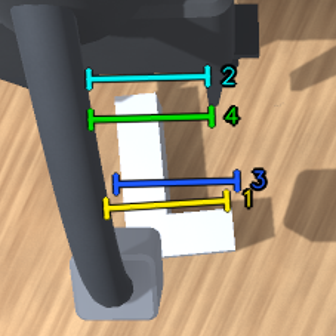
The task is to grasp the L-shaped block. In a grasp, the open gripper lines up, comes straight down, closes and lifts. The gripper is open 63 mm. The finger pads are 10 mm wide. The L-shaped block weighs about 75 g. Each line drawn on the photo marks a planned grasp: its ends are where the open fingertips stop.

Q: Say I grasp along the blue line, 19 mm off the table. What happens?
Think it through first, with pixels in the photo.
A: Open fingertips: (116, 184) and (237, 180)
Way in: clear.
The fingers overlap it by 16 mm from their tips.
Width at the pads: 20 mm
Once gripped, the pads press on it head-on.
Weight: about 75 g
Center of mass: (162, 195), 9 mm horizontally from the middle of where it's gripped
The pads can hold that.
Answer: It's held firmly, and lifts cleanly.
